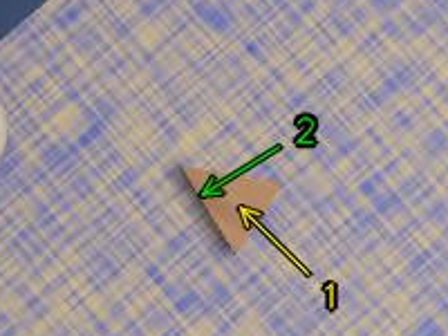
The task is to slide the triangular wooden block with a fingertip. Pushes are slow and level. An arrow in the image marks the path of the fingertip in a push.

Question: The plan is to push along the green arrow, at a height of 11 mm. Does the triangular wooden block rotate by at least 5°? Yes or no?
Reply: Yes
